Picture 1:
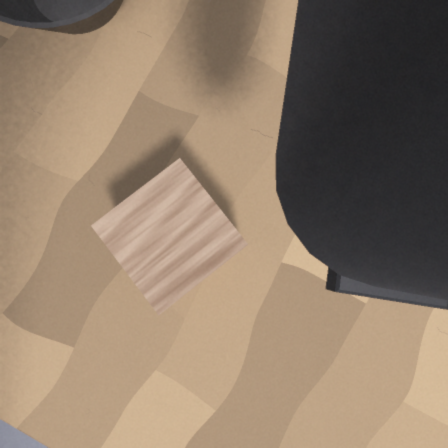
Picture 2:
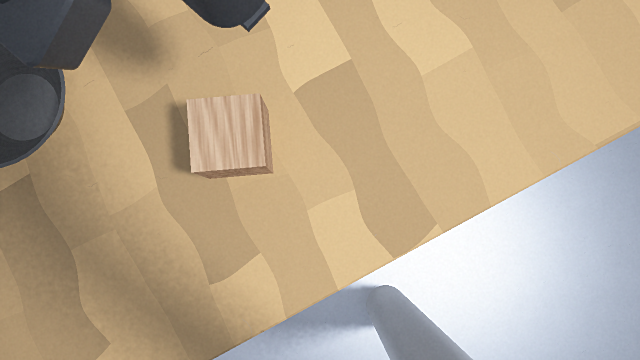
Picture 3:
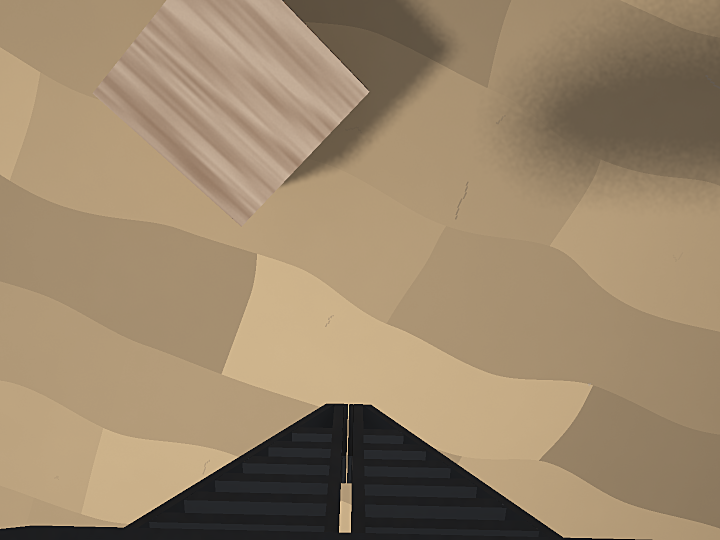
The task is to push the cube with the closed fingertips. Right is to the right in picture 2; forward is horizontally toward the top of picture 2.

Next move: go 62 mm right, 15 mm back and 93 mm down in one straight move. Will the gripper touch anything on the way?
No
